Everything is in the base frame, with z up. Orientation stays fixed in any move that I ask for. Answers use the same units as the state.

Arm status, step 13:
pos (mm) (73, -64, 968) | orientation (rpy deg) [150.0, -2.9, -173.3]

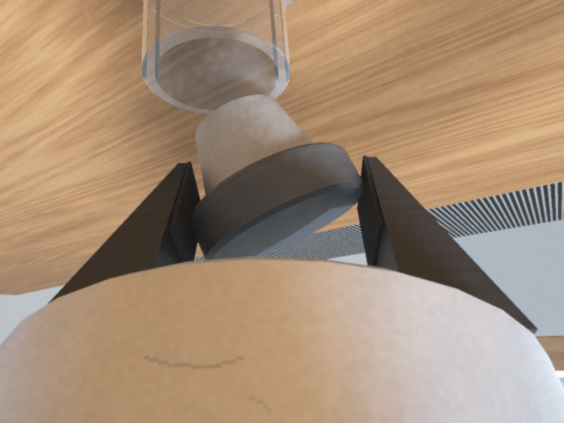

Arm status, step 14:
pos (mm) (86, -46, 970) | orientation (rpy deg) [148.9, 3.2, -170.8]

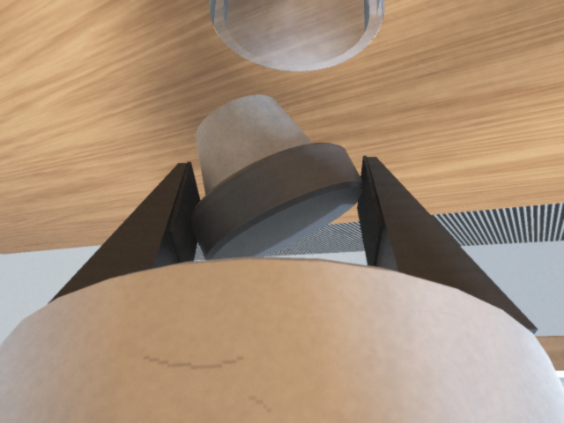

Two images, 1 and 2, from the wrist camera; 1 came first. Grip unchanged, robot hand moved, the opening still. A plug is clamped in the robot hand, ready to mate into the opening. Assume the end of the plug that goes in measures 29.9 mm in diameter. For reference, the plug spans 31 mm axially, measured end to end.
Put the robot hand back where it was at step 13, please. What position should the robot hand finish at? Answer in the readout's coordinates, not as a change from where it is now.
(73, -64, 968)

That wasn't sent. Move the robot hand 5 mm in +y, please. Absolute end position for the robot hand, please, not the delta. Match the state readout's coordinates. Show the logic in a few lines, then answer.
Now at (86, -46, 970)
Move by (0, 5, 0)
x: 86 + 0 = 86
y: -46 + 5 = -41
z: 970 + 0 = 970
Final answer: (86, -41, 970)
